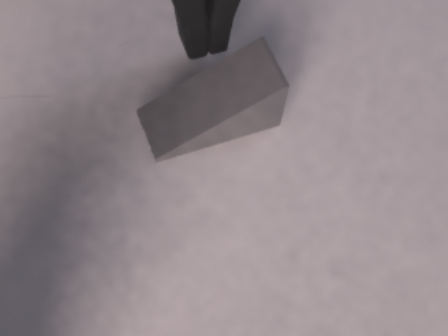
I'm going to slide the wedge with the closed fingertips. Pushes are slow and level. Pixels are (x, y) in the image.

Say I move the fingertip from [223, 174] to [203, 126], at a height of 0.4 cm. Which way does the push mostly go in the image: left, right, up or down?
up

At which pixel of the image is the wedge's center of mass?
[225, 101]

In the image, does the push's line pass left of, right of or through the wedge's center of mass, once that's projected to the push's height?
Left of it

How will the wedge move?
It slides, and turns clockwise by about 20° (seen from above).
